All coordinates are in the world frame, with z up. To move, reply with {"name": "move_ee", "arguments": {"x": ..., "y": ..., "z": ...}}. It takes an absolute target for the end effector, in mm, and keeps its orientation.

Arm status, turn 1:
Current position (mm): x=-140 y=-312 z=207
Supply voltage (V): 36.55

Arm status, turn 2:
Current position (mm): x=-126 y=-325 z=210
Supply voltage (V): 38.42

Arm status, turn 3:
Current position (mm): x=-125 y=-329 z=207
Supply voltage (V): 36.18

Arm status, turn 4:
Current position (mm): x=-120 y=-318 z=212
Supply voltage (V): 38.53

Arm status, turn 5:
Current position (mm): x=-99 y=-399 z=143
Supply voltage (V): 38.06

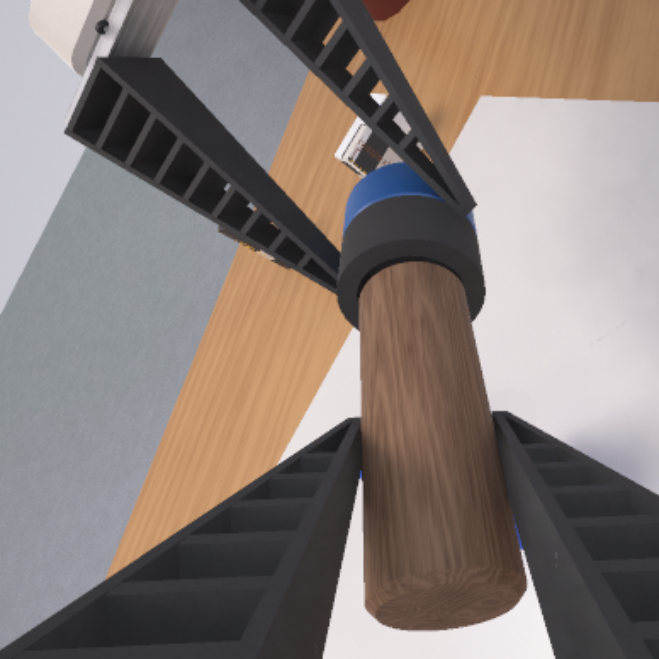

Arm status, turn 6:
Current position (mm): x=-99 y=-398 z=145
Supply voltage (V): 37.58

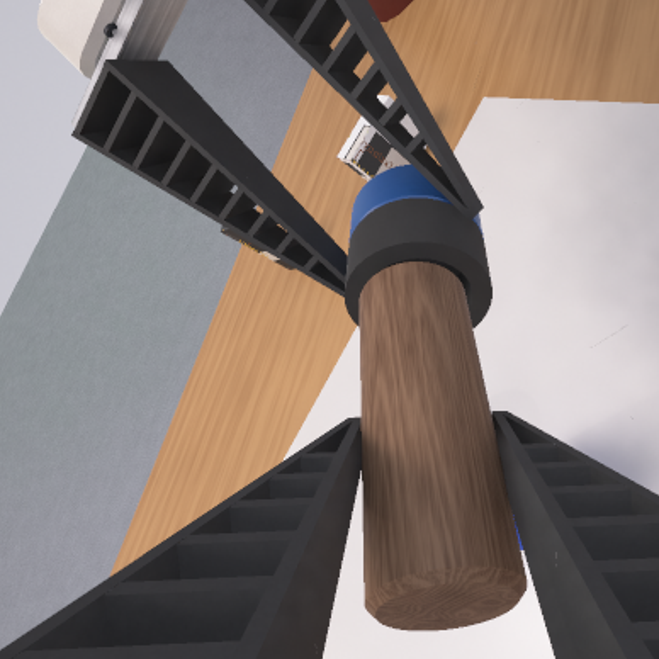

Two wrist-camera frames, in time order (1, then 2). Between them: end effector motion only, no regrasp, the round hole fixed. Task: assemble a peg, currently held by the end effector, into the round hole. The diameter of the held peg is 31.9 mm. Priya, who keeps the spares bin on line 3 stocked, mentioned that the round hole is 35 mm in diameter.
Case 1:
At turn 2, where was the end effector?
x=-126 y=-325 z=210
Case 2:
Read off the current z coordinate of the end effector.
145
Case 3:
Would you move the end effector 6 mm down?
{"name": "move_ee", "arguments": {"x": -99, "y": -398, "z": 139}}
